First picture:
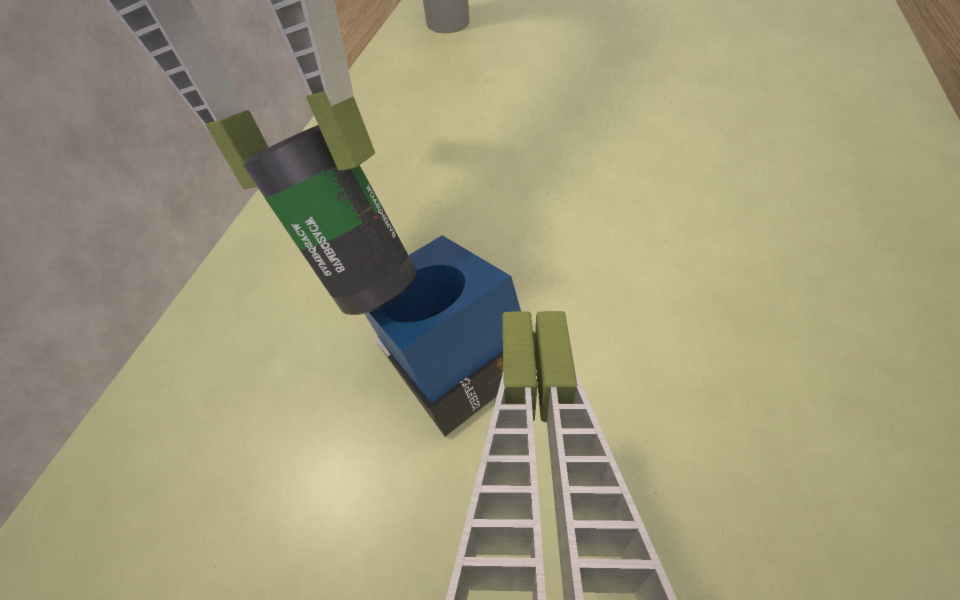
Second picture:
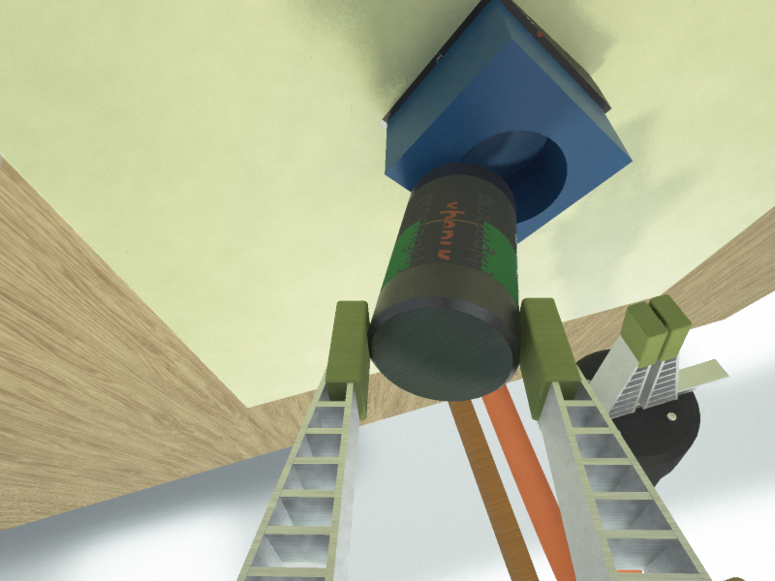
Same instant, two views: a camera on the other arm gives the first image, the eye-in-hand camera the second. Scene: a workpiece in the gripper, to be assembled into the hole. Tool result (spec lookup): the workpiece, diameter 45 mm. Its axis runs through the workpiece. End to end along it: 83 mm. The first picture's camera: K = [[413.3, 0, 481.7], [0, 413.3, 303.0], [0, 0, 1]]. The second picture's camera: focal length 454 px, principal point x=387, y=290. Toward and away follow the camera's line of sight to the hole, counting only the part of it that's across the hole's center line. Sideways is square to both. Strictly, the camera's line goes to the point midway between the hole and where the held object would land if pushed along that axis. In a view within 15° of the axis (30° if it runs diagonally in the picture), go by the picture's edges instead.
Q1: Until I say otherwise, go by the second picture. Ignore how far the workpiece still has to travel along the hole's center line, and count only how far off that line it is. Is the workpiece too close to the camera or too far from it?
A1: Too far
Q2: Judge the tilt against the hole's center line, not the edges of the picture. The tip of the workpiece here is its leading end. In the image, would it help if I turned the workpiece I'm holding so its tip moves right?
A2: No
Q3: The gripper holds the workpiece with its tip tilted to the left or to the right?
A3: The tip is tilted to the right.
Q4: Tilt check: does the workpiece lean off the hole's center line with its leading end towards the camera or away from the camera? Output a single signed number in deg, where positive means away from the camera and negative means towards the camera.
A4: 10
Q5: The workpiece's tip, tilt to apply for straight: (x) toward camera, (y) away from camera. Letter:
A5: x
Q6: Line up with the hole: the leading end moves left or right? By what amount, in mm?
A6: Right, 21 mm
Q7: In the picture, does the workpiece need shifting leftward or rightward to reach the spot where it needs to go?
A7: It needs shifting rightward.
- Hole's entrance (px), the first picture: x=423, y=291
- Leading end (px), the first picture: x=380, y=291
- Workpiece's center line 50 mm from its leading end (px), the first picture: x=329, y=207
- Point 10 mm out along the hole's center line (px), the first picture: x=416, y=277
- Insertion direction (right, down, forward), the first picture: [0.26, 0.74, 0.62]
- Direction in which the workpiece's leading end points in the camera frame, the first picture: [0.38, 0.80, 0.46]
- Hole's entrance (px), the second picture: x=508, y=182
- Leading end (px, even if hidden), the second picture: x=460, y=209
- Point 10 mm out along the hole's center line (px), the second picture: x=511, y=197
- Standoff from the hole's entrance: 8 mm
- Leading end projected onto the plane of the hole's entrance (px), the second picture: x=459, y=198
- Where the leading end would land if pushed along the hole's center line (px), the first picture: x=386, y=302
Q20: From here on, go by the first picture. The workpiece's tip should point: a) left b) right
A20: a
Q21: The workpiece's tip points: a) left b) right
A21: b
